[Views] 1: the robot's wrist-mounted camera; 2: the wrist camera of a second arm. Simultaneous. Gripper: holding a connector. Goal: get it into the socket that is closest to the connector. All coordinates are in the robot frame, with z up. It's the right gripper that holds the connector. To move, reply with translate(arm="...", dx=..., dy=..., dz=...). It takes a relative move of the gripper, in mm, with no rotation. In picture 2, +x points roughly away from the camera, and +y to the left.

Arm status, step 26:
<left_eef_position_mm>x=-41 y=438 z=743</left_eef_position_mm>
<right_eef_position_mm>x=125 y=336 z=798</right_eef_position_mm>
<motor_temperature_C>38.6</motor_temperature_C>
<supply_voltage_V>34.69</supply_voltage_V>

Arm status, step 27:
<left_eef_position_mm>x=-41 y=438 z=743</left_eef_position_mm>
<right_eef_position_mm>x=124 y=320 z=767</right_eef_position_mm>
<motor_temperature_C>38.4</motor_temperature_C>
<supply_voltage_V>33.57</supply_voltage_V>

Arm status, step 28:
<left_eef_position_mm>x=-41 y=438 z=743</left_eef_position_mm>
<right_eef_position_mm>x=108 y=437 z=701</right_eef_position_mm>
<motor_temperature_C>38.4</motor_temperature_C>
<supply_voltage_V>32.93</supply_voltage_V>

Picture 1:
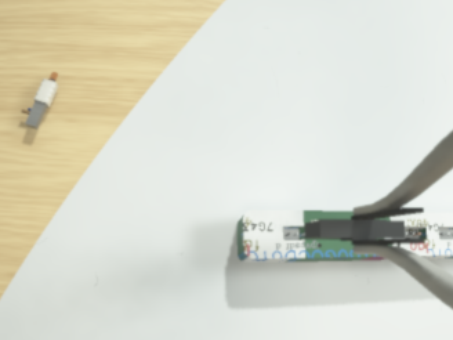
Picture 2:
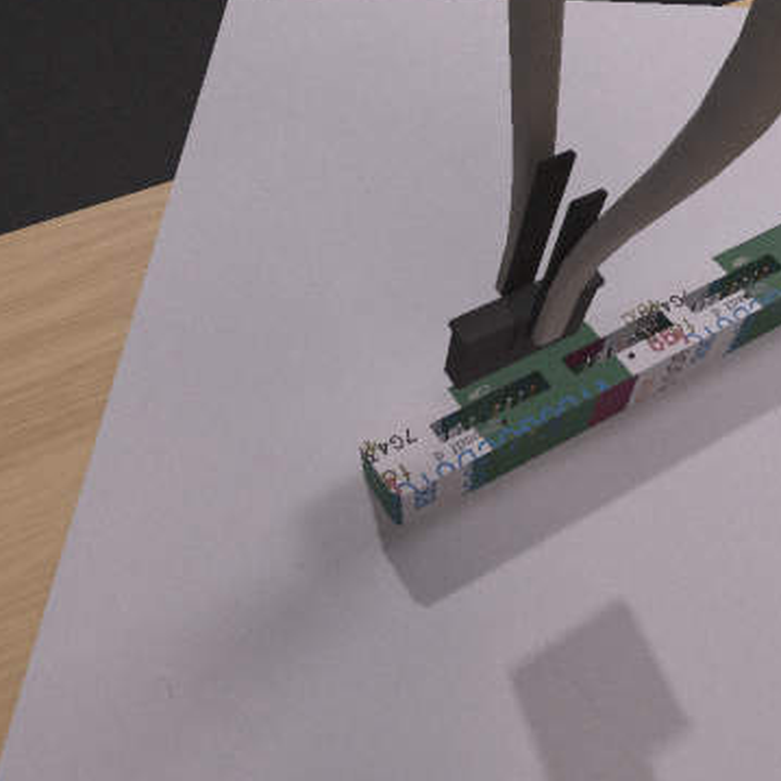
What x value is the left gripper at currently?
-41 mm
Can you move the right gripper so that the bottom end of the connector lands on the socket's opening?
translate(arm="right", dx=2, dy=4, dz=-28)
